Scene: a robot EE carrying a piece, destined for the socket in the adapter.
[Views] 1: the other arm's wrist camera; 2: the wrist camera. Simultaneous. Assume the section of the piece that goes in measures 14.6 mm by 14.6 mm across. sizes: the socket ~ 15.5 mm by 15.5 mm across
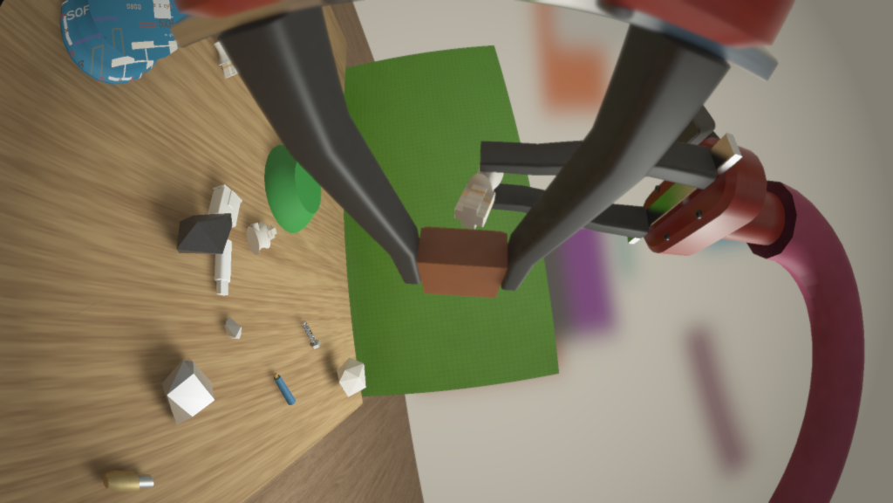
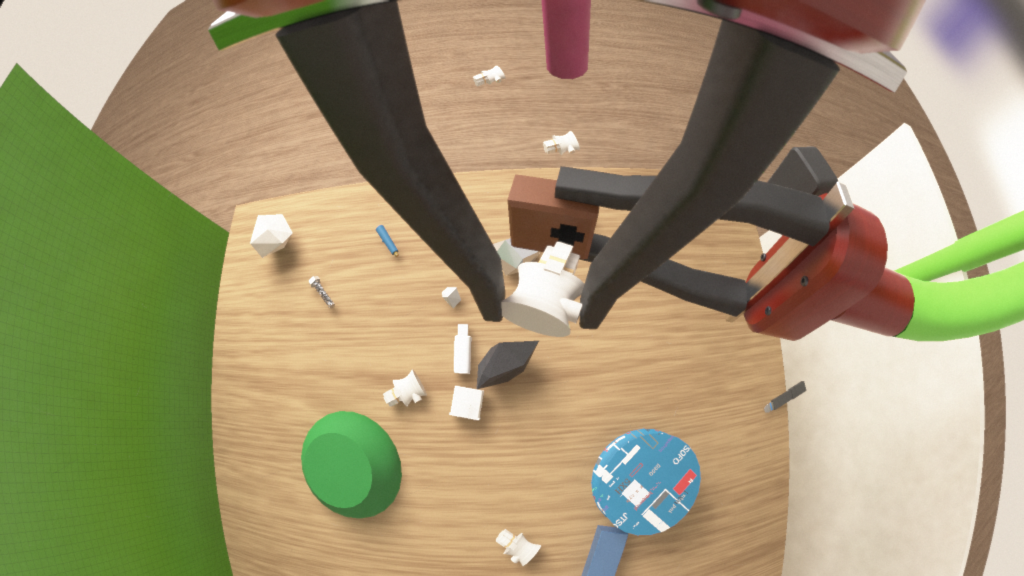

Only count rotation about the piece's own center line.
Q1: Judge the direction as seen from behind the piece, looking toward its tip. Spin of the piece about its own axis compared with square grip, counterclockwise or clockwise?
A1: clockwise
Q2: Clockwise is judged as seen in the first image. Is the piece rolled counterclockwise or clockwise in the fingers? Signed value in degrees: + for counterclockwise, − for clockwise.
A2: 3
